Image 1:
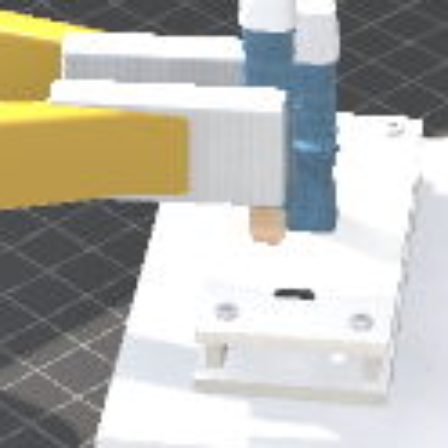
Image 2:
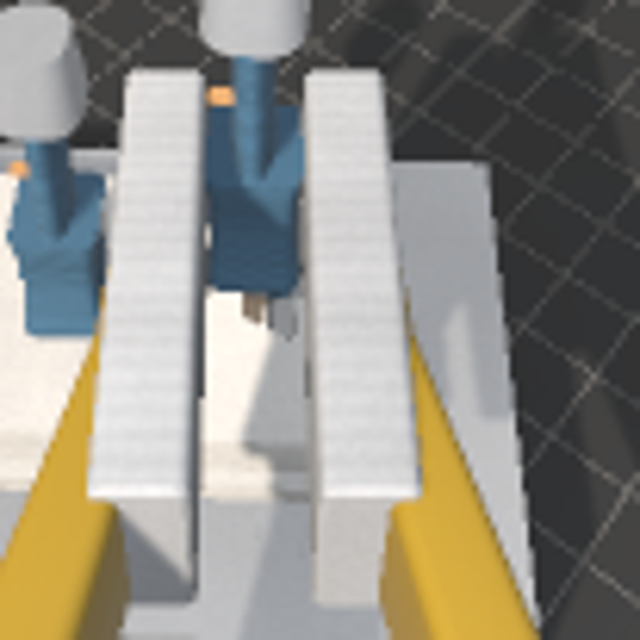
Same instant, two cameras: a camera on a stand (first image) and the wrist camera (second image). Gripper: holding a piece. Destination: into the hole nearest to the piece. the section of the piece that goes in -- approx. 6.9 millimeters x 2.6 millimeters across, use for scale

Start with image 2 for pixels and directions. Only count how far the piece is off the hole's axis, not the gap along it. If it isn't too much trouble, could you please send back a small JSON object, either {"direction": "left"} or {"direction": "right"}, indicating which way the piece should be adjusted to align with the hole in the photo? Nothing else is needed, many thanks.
{"direction": "right"}

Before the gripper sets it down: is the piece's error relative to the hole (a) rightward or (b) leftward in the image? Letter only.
b

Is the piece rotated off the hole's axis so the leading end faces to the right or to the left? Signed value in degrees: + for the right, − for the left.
0

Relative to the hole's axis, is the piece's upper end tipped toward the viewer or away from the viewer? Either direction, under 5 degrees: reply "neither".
neither

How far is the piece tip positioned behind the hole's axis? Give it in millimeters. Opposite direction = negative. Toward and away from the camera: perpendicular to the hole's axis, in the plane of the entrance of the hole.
-5.5

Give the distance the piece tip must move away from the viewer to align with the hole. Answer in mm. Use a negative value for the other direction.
5.5

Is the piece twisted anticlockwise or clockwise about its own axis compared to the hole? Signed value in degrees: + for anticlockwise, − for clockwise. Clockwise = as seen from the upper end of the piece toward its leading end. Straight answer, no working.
-3
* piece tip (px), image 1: (267, 242)
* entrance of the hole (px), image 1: (294, 293)
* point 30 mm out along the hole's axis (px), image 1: (296, 153)
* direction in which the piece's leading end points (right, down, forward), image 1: [0.00, 0.93, 0.36]
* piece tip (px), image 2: (255, 307)
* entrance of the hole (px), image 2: (281, 308)
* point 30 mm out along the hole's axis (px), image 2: (285, 150)
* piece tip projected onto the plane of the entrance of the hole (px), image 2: (255, 348)
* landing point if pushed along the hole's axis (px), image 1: (267, 281)

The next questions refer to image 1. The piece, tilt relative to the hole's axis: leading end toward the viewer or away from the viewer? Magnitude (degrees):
0 degrees

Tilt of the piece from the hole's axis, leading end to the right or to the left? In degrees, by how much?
0 degrees

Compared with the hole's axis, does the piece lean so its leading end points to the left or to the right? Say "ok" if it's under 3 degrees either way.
ok
